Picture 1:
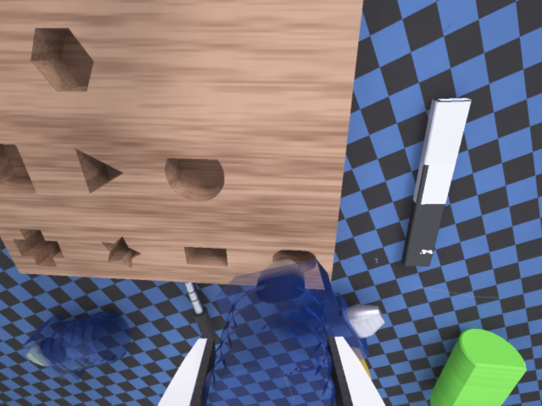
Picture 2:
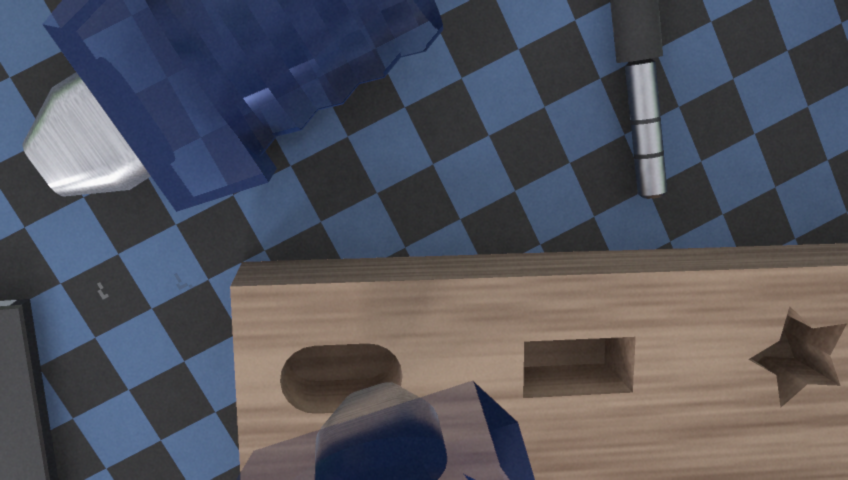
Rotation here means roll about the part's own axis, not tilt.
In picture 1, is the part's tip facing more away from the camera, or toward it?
away
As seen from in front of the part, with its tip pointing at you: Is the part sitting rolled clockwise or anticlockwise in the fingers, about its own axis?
clockwise
